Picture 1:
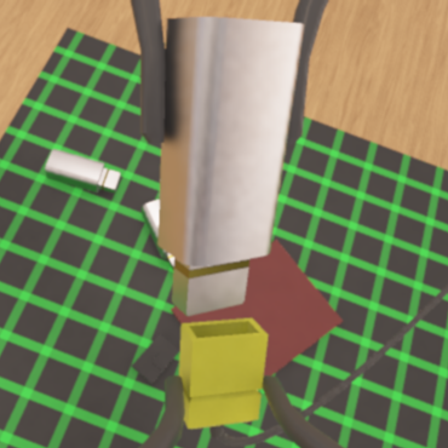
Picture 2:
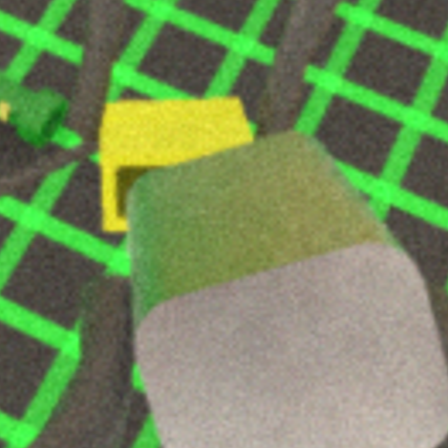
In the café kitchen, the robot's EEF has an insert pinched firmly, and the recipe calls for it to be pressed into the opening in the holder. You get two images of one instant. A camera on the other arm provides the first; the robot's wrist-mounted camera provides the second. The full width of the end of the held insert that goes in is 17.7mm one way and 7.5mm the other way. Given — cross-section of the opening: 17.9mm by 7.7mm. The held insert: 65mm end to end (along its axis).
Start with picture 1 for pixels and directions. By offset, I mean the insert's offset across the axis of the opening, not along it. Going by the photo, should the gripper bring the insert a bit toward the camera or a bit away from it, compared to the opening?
A bit away from the camera, 4.1 mm.
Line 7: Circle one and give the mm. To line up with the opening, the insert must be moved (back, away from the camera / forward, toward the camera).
Back, away from the camera, 4.1 mm
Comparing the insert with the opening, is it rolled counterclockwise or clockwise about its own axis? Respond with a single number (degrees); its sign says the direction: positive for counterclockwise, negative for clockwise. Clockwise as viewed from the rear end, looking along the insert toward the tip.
15
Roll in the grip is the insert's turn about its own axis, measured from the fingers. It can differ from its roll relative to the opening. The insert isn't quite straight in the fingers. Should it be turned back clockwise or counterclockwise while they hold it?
It should be turned back clockwise, 18 degrees.
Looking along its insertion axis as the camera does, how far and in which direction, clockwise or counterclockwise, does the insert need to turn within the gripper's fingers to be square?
It needs to turn 18° clockwise in the fingers.
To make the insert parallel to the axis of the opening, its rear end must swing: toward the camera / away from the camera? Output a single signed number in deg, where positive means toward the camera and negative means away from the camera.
-5
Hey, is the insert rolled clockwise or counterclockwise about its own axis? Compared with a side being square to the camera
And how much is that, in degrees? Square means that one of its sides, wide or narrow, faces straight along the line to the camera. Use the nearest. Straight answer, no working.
counterclockwise, 35°
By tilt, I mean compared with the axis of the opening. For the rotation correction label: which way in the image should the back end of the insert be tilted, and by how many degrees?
Left, 2°
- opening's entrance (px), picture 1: x=223, y=329
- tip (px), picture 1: x=208, y=303
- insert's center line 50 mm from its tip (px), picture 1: x=227, y=100
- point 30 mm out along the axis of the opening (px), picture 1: x=232, y=222
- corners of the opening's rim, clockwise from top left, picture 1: x=188, y=325, x=248, y=320, x=259, y=332, x=197, y=338
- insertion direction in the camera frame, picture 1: [-0.03, 0.93, 0.37]
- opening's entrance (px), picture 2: x=179, y=190
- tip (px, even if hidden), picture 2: x=227, y=195
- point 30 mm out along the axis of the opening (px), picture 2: x=192, y=273
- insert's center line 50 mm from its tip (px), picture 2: x=273, y=319
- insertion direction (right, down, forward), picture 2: [0.03, -0.23, 0.97]
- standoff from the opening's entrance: 9.0 mm
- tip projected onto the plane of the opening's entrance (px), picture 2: x=222, y=174
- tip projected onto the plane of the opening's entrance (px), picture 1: x=206, y=334
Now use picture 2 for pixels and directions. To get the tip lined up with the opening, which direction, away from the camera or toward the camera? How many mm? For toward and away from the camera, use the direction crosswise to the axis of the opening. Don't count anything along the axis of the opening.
away, 1.1 mm
